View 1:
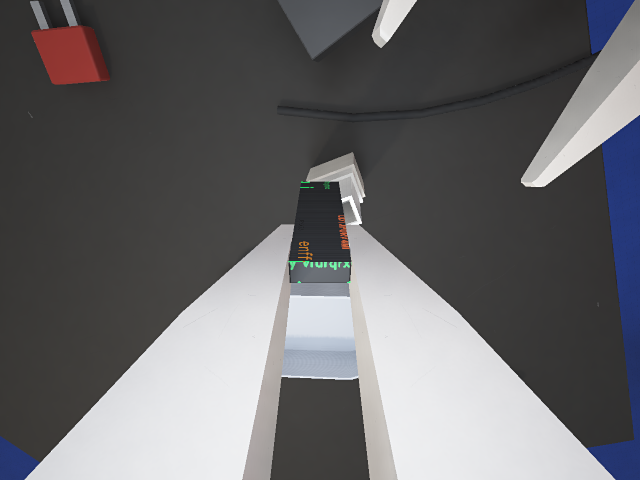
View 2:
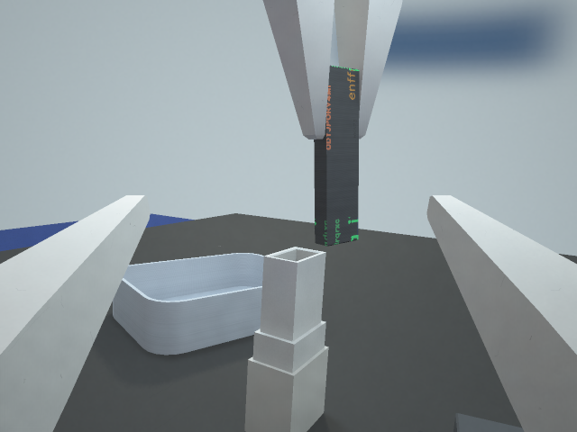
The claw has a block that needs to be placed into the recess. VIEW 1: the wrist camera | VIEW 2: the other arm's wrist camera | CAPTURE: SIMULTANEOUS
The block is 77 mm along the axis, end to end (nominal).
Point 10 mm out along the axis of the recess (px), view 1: x=331, y=225
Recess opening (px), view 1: x=332, y=217
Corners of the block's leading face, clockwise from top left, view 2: x=316, y=243, x=345, y=237, x=356, y=240, x=327, y=246
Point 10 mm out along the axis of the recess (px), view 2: x=297, y=234
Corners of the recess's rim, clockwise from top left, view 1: x=308, y=214, x=349, y=200, x=356, y=221, x=317, y=234
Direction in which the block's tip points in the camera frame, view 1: [0.00, -0.49, 0.87]
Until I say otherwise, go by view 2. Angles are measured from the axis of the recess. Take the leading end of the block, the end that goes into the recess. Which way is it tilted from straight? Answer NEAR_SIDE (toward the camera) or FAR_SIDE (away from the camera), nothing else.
FAR_SIDE
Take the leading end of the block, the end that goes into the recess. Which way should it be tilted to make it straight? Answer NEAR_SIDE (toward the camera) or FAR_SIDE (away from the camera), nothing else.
NEAR_SIDE
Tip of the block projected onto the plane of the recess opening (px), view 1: x=321, y=183
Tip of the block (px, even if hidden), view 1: x=319, y=188
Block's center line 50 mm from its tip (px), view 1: x=319, y=233
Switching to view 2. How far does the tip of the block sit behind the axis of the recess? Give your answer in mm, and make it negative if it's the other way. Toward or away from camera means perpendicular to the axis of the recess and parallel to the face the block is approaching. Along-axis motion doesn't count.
-11
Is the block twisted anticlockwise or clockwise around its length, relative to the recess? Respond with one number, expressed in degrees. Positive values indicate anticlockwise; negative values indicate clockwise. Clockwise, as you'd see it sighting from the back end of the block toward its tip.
-22
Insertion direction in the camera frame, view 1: [0.08, -0.47, 0.88]
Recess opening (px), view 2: x=296, y=254
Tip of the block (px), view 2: x=336, y=241
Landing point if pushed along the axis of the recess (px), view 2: x=335, y=262
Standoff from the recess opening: 10 mm
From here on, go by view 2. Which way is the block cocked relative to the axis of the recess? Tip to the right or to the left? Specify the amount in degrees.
Right, 4 deg
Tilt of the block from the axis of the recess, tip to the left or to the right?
Right
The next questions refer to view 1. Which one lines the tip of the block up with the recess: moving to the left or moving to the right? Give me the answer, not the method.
Right
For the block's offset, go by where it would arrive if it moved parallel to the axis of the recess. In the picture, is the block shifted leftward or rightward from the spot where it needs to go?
It's shifted leftward.
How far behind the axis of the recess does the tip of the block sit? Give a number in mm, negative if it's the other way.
-20
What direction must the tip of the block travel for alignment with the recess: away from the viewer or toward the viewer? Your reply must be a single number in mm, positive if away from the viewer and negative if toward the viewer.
20
